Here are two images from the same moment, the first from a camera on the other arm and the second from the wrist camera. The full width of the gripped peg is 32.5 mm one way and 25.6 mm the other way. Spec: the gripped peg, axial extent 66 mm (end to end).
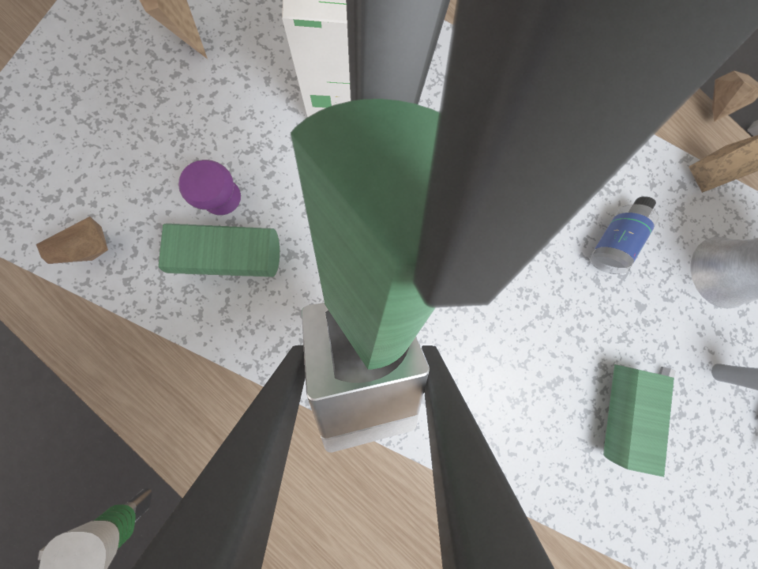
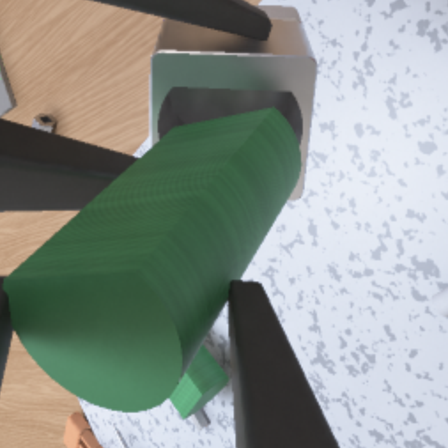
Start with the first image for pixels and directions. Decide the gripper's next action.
Swing the gripped peg's back end 3° to the left and 20° away from the viewer, pivoting on its tip. Roll it 23° clockwise, as seen from its back end. Move the gripped peg 3.1 mm to the left and 1.8 mm toward the viewer. Then slide it straight in.
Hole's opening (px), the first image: (359, 336)
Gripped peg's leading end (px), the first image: (368, 320)
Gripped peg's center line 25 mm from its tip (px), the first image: (373, 289)
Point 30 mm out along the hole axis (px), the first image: (356, 271)
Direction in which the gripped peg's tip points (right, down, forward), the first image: [-0.10, 0.47, 0.88]
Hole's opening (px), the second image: (229, 129)
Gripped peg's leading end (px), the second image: (233, 153)
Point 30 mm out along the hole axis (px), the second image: (229, 193)
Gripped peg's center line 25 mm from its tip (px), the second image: (191, 203)
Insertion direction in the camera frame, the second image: [0.11, -0.41, 0.91]
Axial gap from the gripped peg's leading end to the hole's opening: 5.9 mm
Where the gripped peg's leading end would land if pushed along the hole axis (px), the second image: (233, 142)
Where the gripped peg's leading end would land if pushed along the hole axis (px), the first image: (368, 331)
